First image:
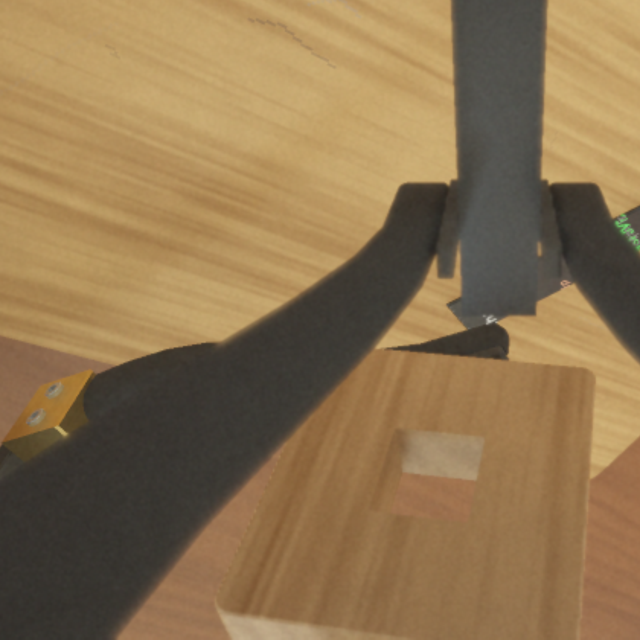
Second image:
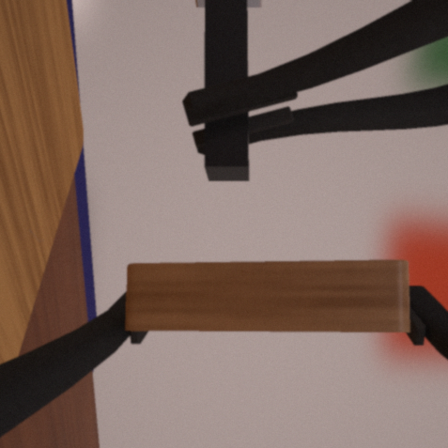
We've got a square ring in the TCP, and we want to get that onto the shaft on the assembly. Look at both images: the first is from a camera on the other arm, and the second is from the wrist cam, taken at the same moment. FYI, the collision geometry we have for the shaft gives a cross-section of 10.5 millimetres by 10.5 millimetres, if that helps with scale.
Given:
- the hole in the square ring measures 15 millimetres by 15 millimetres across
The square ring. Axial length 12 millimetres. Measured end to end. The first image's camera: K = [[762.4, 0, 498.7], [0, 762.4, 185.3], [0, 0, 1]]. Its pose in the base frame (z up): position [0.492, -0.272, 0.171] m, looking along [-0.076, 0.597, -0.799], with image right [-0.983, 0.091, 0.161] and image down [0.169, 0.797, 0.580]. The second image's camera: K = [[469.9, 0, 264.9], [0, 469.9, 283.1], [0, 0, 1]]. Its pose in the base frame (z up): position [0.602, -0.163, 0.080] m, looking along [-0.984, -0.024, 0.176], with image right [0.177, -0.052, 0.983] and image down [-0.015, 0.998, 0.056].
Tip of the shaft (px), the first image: (499, 291)
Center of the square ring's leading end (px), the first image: (429, 472)
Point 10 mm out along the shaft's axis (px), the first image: (499, 340)
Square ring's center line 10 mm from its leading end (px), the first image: (434, 510)
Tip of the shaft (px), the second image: (227, 174)
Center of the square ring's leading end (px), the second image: (276, 275)
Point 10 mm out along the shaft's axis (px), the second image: (227, 213)
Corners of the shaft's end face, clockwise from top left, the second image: (204, 166), (248, 166), (249, 181), (208, 181)
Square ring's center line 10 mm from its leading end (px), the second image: (276, 320)
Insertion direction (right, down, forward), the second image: [-0.01, -0.99, 0.11]
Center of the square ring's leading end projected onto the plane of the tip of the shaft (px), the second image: (274, 157)
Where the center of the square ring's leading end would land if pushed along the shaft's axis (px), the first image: (419, 346)

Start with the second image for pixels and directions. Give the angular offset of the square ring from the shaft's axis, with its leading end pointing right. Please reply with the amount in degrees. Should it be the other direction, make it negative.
1

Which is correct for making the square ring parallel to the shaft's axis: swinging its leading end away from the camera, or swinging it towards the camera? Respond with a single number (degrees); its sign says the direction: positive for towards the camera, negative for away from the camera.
-2

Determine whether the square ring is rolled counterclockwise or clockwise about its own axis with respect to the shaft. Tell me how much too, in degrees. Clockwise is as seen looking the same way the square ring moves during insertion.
Counterclockwise, 9 degrees

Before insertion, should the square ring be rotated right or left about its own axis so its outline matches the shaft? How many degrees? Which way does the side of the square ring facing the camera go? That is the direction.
Right, 9 degrees

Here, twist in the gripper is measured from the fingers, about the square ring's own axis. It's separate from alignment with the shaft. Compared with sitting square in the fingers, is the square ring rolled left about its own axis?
Yes

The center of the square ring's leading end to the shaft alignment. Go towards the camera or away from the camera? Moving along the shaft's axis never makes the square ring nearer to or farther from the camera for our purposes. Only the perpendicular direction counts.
Away

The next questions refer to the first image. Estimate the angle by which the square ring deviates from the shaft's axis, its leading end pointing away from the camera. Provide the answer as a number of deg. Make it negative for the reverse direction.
-1

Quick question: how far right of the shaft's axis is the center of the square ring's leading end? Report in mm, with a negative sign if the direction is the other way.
-12

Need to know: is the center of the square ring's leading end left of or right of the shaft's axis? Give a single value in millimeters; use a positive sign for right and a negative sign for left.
-12
